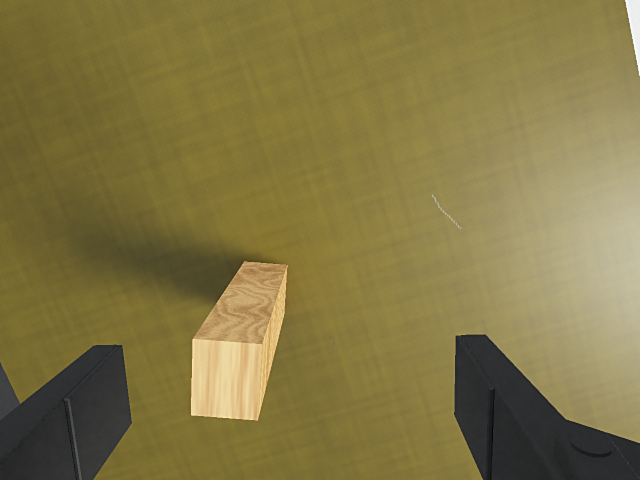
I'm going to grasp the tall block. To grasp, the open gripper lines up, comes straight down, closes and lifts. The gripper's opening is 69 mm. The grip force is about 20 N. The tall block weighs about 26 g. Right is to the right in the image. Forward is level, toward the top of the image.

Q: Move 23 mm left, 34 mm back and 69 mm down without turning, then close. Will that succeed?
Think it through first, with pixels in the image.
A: Open fingertips: (145, 379) and (337, 374)
Their height above the table: 58 mm
Way in: clear.
The fingers overlap it by 32 mm from their tips.
Width at the pads: 20 mm
Once gripped, the pads press on it head-on.
Weight: about 26 g
Center of mass: (249, 323), 11 mm horizontally from the middle of where it's gripped
The pads can hold that.
Answer: Yes.

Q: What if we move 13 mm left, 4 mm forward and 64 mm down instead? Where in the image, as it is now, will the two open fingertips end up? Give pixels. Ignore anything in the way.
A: (161, 282) and (368, 275)

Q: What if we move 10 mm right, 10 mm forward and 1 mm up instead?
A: (169, 343) and (508, 334)
